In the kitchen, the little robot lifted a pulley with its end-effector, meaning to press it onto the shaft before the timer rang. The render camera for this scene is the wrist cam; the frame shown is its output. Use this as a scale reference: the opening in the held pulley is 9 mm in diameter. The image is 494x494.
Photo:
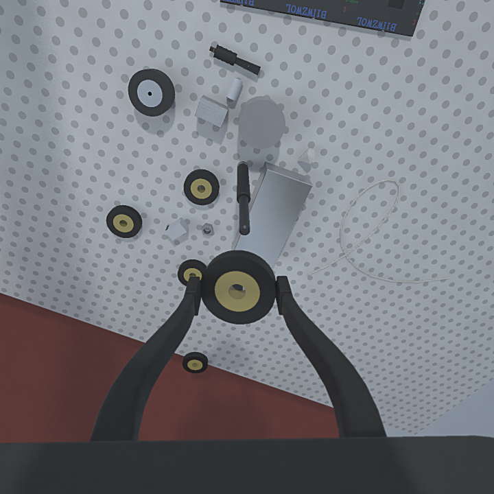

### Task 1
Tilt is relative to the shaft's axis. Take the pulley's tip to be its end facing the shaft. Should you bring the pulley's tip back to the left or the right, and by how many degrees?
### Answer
The left, 8°
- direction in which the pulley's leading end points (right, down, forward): [0.13, -0.36, 0.92]
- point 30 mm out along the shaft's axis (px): (245, 254)
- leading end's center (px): (239, 283)
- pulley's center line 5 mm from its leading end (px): (238, 287)
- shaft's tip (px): (244, 231)

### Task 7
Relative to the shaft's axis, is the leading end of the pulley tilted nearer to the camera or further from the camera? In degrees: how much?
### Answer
9° further

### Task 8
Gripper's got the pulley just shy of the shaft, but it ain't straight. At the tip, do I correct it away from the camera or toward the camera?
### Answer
Toward
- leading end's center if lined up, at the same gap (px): (246, 281)
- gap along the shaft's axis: 58.5 mm
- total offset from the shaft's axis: 3.6 mm
